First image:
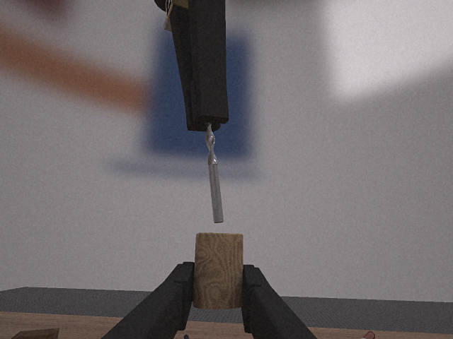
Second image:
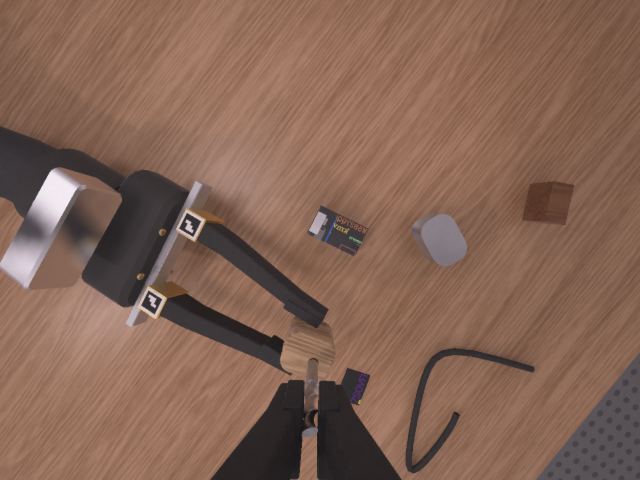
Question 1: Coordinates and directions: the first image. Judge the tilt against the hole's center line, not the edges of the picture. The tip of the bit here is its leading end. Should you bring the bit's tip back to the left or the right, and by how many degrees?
The left, 7.7°
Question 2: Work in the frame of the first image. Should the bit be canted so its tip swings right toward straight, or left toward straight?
Left
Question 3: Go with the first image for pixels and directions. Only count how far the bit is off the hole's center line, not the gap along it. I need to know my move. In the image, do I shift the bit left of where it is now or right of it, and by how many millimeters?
Right of it, 1.9 mm
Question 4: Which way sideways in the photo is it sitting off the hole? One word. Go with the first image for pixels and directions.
left
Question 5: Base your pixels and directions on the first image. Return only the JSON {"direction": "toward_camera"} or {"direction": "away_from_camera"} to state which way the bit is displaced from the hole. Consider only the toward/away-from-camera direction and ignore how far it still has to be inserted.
{"direction": "toward_camera"}
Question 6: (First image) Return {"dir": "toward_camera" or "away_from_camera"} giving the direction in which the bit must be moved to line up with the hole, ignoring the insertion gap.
{"dir": "away_from_camera"}
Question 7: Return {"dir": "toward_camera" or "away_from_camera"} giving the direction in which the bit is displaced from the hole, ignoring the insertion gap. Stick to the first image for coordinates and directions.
{"dir": "toward_camera"}
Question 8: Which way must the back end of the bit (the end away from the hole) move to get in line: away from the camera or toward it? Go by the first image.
Away from the camera
